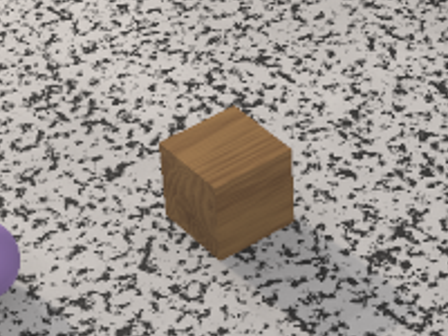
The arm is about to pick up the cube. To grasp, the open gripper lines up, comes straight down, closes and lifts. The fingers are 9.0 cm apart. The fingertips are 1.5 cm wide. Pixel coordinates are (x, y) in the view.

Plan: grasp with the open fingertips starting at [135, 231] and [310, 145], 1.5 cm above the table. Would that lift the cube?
Yes
